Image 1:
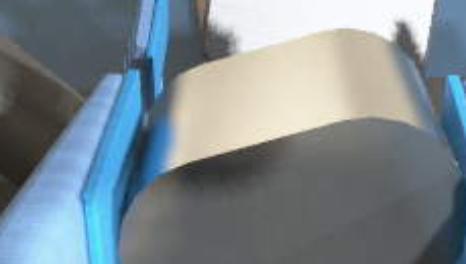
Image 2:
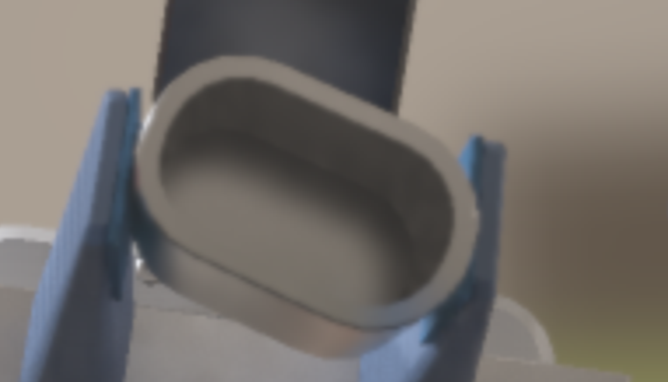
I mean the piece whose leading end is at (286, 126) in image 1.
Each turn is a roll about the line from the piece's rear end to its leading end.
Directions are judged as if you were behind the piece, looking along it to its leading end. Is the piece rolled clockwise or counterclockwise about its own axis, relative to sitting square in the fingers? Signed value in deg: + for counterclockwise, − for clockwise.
+16.8
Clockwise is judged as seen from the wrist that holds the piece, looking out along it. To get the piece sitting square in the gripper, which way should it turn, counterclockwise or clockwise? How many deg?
16.8 deg clockwise
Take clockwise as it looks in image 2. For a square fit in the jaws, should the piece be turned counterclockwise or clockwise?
Counterclockwise
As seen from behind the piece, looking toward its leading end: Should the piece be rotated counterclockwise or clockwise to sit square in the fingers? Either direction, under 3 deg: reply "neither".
Clockwise
